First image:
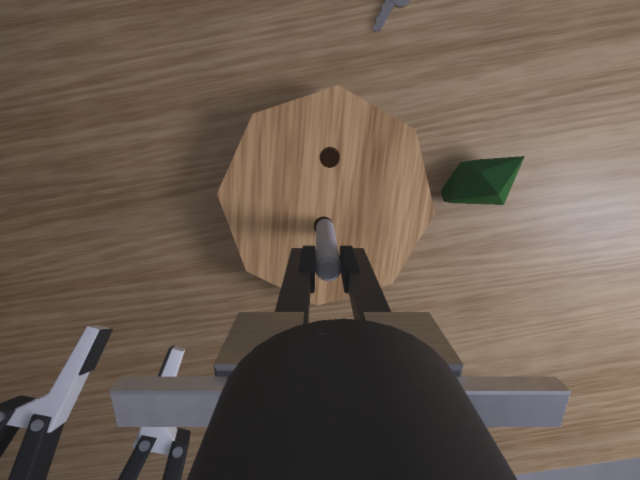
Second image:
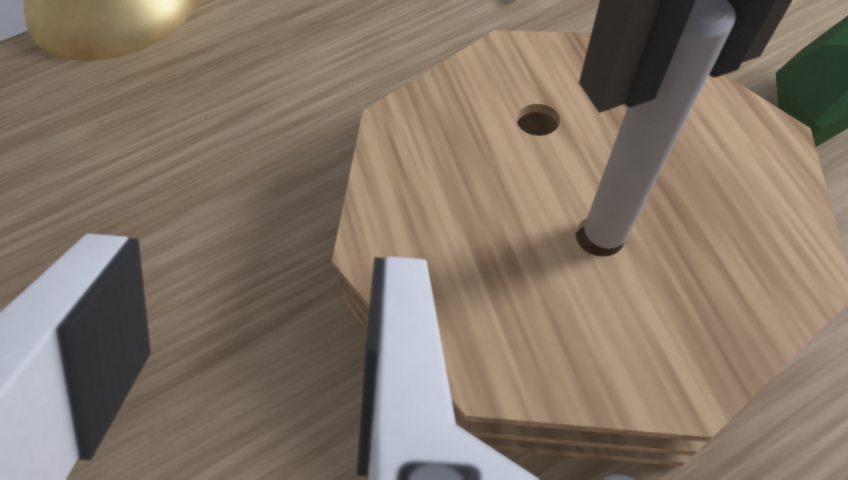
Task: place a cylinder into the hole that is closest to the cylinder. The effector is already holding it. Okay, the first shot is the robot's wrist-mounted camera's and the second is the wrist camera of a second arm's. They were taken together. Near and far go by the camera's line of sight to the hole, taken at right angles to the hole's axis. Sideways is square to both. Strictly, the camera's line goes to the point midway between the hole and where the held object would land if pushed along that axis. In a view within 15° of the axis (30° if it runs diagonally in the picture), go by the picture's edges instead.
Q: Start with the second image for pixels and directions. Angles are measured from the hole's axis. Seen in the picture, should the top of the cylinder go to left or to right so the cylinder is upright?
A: left
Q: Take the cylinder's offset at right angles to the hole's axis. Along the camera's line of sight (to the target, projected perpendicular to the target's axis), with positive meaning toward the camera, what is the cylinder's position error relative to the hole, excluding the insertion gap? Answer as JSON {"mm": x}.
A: {"mm": -0.7}
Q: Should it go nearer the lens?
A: Yes
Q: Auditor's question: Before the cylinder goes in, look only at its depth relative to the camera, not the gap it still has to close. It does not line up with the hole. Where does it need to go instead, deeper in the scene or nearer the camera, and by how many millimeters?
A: Nearer the camera, 0.7 mm
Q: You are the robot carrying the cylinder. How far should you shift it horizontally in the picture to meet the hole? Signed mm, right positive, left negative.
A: -1.2 mm
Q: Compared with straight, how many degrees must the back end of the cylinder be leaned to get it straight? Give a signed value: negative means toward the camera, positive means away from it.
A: +4°
